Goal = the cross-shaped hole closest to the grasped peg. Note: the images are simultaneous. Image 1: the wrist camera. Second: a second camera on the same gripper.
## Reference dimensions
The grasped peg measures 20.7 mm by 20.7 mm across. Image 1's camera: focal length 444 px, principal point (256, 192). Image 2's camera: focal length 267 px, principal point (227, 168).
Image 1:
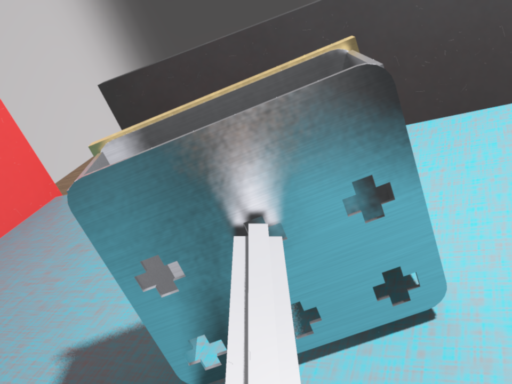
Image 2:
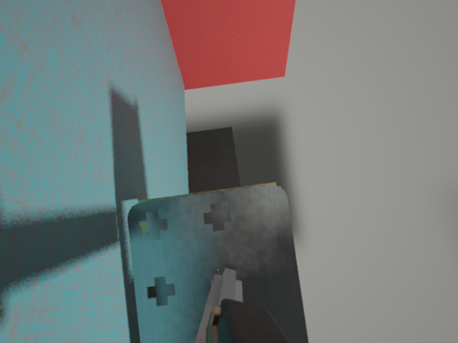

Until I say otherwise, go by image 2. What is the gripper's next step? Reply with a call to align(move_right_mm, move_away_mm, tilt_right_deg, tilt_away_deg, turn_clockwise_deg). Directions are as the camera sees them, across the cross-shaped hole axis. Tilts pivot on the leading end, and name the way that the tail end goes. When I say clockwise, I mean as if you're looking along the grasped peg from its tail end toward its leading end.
align(-1.0, 1.8, 1, 2, -22)
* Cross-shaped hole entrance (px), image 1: (261, 239)
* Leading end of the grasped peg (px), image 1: (257, 244)
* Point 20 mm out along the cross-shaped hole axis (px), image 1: (264, 264)
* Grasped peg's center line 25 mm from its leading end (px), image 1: (258, 280)
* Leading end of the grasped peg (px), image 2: (226, 283)
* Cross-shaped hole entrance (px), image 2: (225, 282)
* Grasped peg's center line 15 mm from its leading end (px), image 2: (226, 289)
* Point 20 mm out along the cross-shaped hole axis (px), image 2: (224, 293)
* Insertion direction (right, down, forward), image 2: [0.01, 0.06, 1.00]
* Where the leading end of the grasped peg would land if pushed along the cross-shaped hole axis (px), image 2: (227, 280)
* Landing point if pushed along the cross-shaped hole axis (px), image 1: (257, 238)
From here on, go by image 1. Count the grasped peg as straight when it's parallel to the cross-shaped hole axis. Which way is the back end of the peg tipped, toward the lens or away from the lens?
Away from the lens
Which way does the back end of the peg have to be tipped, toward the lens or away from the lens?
Toward the lens
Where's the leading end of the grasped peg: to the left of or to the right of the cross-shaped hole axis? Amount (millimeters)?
Left, 1.9 mm
